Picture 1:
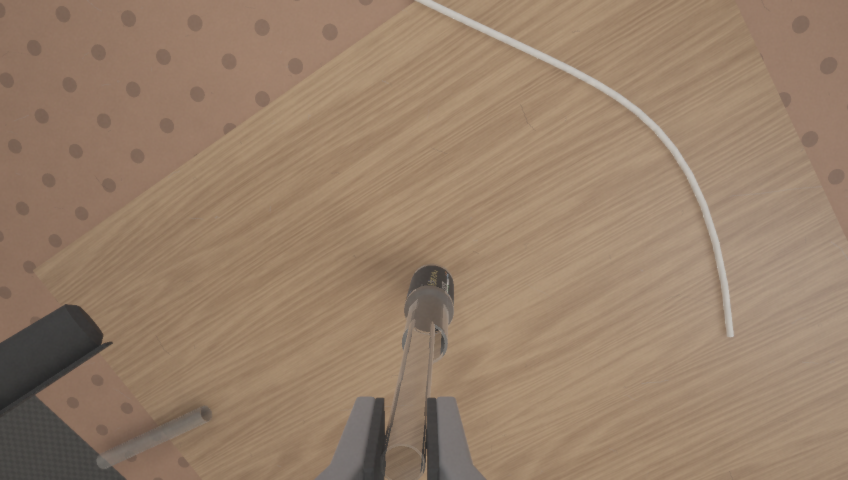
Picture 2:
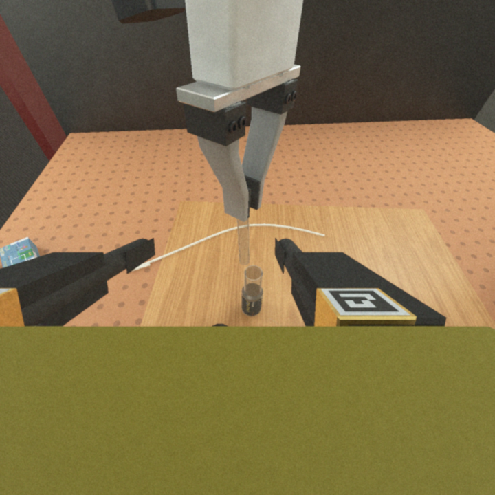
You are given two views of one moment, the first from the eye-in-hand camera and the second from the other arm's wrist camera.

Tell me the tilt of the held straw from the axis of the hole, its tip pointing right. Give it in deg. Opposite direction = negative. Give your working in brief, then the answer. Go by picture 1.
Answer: Tip at [422, 329]
50 mm back along its center line: [412, 392]
If it were straight, that would be at [411, 399]
The difference has a component of 0.6 px right
At about 3.45 px/mm, that's 0.6 / 3.45 = 0.2 mm
Its back end leans asin(0.2 / 50) = 0° that way
So: 0

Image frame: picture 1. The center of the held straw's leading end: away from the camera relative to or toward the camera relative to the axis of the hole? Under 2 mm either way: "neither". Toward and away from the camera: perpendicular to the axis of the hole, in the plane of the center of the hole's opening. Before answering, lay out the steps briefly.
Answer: Picture 1: tip at [422, 329], hole at [424, 343]
Picture 2: tip at [244, 261], hole at [253, 272]
Let g be the gap along the axis, d the offset away from picture 1's camera, and s the offset to the right in picture 1
s ≈ -1.9 mm
In picture 1 it looks -5.3 mm out along the axis: 0.43 g + 0.9 d + 0.01 s = -5.3
In picture 2 it looks 10.7 mm out along the axis: 0.57 g - 0.51 d + 0.65 s = 10.7
Solving: g = 11.0 mm, d = -11.1 mm
So: Toward

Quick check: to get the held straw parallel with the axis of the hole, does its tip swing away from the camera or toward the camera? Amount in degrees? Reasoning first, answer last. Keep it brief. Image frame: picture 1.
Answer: If it were straight, the held straw would be seen about 24° from end-on
It's seen about 22° from end-on
Its back end leans 24 - 22 = 2° toward the camera, so its tip points away from the camera
So: Toward, 2°
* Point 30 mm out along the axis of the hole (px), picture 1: [419, 380]
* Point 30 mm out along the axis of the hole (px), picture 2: [254, 254]
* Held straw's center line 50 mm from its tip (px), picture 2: [243, 225]
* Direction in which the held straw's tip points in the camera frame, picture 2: [0.01, 0.67, 0.74]
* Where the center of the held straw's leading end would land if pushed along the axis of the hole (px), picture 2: [244, 267]
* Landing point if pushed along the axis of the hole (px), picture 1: [423, 318]

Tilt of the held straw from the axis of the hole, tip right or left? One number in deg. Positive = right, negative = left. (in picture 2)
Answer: +2
